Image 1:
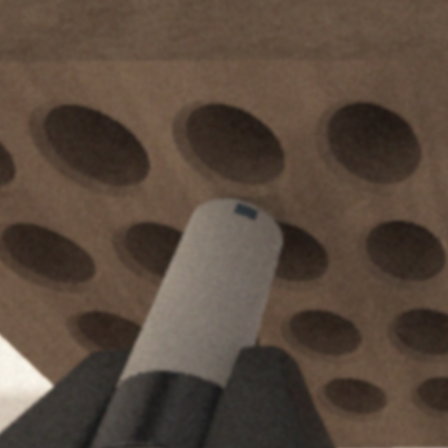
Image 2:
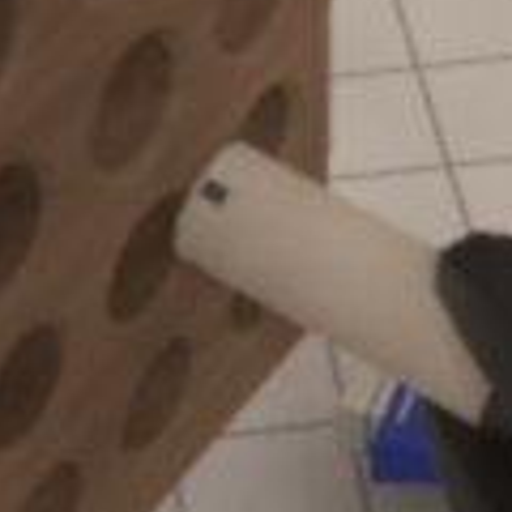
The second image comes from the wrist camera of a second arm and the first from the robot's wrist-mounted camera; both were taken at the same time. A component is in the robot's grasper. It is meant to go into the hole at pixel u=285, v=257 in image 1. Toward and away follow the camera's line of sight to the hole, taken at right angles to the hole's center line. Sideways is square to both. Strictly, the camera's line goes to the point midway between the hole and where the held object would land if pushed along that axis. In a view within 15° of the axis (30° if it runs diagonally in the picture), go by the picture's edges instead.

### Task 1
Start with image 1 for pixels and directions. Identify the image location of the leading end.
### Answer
(238, 231)

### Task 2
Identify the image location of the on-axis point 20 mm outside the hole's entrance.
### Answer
(248, 335)

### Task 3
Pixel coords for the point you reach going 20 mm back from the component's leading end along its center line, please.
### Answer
(210, 310)

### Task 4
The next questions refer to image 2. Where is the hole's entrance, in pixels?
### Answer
(154, 265)

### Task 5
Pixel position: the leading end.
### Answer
(209, 199)

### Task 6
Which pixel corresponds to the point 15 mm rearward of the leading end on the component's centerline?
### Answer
(323, 262)

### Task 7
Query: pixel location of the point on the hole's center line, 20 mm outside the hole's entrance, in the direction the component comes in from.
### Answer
(308, 335)

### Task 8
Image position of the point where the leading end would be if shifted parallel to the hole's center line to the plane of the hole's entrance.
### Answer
(193, 192)

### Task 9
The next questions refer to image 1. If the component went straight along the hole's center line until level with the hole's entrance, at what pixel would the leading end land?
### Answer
(242, 223)

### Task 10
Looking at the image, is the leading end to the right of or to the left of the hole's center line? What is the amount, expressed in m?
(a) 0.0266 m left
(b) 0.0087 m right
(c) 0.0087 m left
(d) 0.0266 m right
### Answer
c

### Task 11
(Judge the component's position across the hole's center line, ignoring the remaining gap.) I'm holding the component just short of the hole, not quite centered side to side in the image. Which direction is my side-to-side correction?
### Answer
Rightward.

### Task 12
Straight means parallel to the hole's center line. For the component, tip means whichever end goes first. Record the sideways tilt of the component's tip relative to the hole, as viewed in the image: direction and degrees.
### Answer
Left, 6°

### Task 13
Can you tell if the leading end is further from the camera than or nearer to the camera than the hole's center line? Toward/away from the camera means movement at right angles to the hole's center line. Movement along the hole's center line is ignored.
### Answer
Nearer

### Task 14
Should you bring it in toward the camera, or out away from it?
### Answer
Out away from it

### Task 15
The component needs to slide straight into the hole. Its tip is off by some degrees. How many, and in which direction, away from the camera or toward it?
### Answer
5 degrees, away from the camera.

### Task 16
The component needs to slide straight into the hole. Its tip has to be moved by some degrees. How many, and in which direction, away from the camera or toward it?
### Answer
5 degrees, toward the camera.

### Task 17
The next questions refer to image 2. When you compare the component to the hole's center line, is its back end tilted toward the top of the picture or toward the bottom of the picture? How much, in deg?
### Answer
Down, 5°
